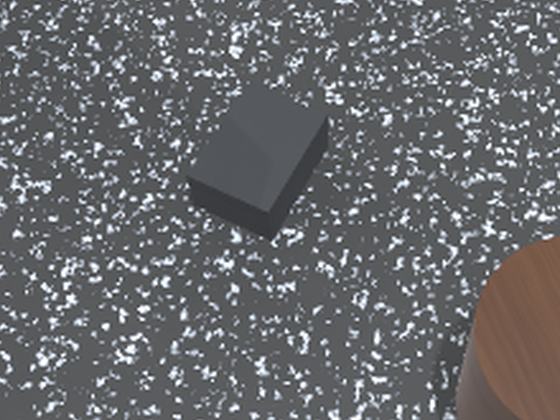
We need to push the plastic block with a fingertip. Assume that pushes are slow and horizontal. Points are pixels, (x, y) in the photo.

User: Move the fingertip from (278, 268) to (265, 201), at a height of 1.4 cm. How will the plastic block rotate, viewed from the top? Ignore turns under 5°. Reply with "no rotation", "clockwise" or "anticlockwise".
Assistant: no rotation
